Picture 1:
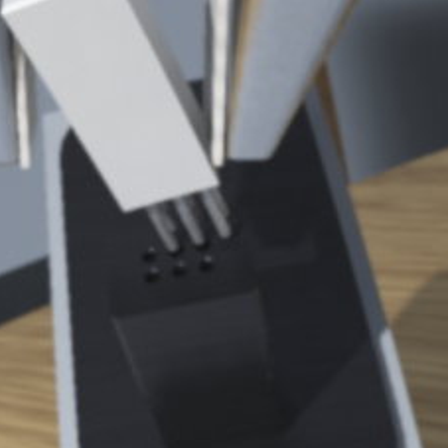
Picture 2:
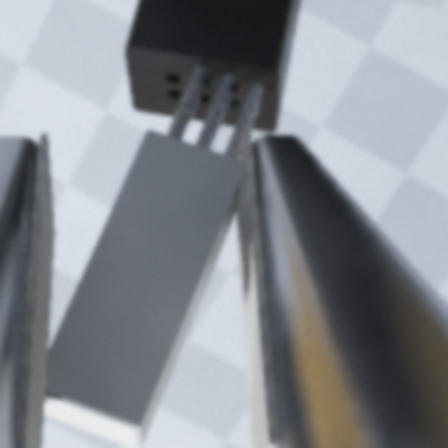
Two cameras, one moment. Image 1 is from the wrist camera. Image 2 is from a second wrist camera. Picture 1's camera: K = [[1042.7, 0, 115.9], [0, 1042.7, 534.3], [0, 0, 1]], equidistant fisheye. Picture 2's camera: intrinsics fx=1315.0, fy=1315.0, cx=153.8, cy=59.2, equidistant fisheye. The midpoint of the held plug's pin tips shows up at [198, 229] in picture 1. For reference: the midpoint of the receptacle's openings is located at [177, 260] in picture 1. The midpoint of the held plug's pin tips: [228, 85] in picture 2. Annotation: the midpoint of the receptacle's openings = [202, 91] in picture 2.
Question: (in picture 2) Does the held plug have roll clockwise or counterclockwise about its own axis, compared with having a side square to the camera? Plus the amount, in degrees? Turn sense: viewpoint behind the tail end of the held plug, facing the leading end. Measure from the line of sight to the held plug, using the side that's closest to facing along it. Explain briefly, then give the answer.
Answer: Across its leading end, its midline runs from [196, 75] to [260, 95]
Square to the camera, that would run from [197, 72] to [259, 98]
So it's rolled about 9° counterclockwise
=> Counterclockwise, 9°
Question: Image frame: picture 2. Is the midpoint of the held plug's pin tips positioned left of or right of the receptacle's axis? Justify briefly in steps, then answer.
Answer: Leading end at [228, 85], receptacle at [202, 91]
Gap along the axis ≈ 0.6 mm
Pushed straight in, it lands at [229, 79]
Its miss has a component of 23.6 px right
Scale that way ≈ 11.54 px/mm
Offset = 23.6 / 11.54 = 2.0 mm
=> Right
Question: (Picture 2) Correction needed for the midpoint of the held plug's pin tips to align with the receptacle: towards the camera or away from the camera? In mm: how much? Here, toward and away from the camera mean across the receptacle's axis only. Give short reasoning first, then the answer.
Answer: Picture 2: leading end at [228, 85], receptacle at [202, 91]
Picture 1: leading end at [198, 229], receptacle at [177, 260]
Let g be the gap along the axis, d the offset away from picture 2's camera, and s the offset to the right in picture 2
s ≈ 2.0 mm
In picture 2 it looks -1.0 mm out along the axis: 0.86 g + 0.51 d - 0.01 s = -1.0
In picture 1 it looks 2.2 mm out along the axis: 0.67 g - 0.73 d - 0.18 s = 2.2
Solving: g = 0.6 mm, d = -2.9 mm
=> Away, 2.9 mm
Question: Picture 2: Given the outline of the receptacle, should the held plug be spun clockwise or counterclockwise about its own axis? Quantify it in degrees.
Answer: Counterclockwise, 3°
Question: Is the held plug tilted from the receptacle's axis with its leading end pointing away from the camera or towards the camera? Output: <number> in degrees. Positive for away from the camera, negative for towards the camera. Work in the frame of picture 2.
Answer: -1
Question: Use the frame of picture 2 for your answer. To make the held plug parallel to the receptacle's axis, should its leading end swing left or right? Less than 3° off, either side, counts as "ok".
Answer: Left
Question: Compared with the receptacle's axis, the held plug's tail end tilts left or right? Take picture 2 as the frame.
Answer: Left
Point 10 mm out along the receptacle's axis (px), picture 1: [155, 186]
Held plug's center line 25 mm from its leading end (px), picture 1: [92, 32]
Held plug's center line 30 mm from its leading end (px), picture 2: [94, 402]
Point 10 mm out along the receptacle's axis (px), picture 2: [179, 191]
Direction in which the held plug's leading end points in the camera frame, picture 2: [0.36, -0.79, 0.49]
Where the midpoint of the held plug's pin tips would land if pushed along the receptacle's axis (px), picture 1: [199, 234]
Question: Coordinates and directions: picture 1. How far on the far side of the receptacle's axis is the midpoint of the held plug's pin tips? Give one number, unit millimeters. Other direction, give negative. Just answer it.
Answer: 2.5
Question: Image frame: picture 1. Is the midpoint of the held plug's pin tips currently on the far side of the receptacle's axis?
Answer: Yes
